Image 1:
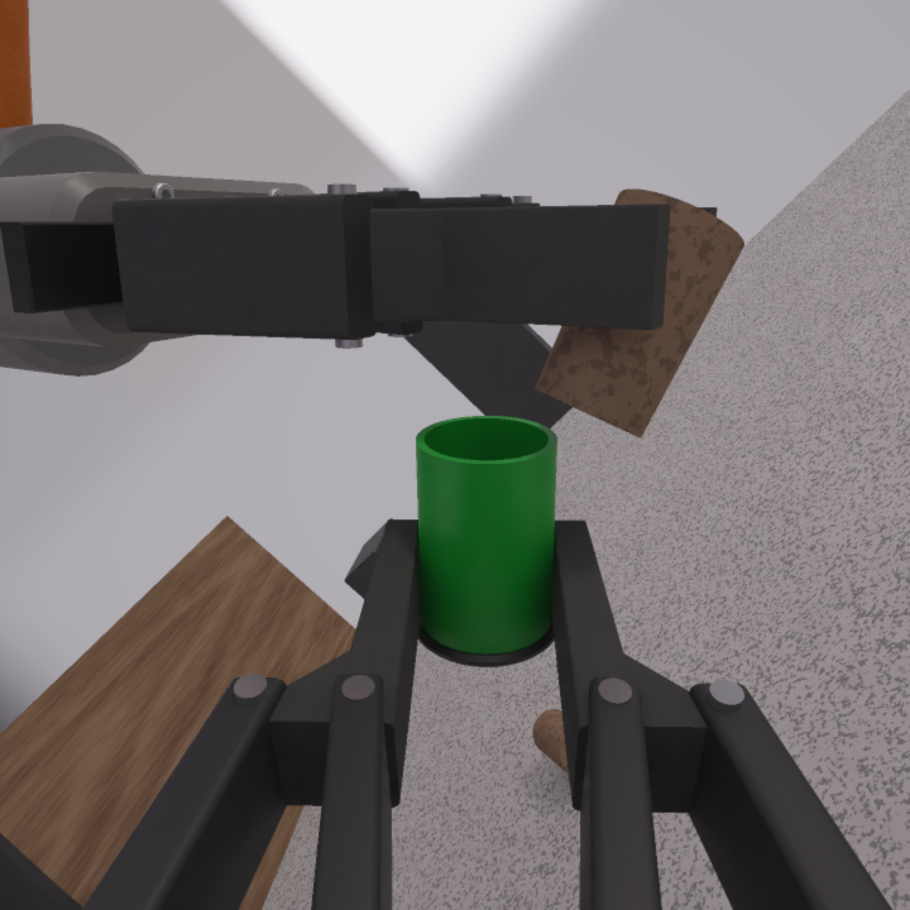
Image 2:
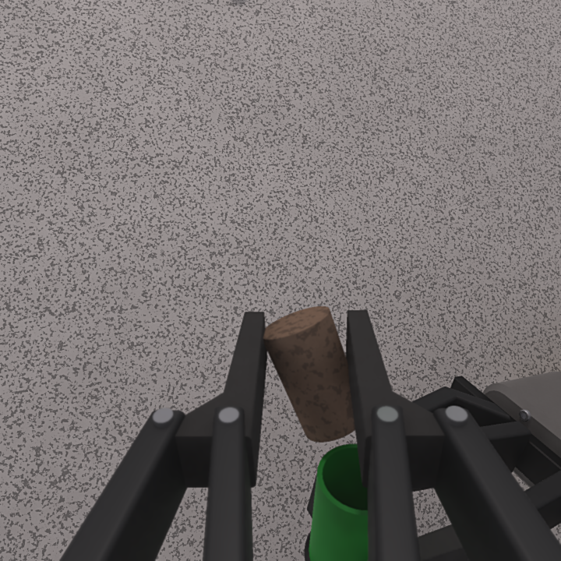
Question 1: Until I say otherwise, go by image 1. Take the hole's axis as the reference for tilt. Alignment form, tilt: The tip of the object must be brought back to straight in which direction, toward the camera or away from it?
The tip must be brought back 16.7° away from the camera.
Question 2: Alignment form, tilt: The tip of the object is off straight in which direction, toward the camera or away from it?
The tip is off straight by 16.7° toward the camera.
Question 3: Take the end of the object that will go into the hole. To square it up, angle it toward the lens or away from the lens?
Away from the lens
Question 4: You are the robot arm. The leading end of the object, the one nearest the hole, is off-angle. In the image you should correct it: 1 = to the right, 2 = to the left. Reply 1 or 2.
1
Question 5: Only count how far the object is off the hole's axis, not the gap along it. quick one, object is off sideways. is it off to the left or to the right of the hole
to the right
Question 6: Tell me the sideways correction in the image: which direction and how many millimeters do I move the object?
Left, 17.5 mm
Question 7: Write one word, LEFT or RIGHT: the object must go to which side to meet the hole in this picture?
LEFT
